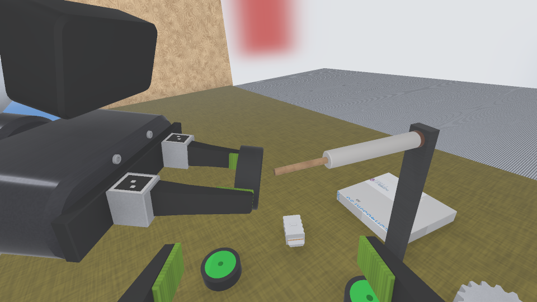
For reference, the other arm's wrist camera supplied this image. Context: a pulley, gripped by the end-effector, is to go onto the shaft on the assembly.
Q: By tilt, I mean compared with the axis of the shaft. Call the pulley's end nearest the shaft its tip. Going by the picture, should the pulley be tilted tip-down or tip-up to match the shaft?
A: tip-up
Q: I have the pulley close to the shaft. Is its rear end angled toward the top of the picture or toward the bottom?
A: Top
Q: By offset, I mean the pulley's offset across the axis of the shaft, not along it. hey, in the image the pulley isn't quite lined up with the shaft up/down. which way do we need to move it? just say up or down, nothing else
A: up
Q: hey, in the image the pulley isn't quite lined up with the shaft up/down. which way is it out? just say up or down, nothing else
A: down
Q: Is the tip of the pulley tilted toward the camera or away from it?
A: toward
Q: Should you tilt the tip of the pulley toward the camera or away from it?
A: away
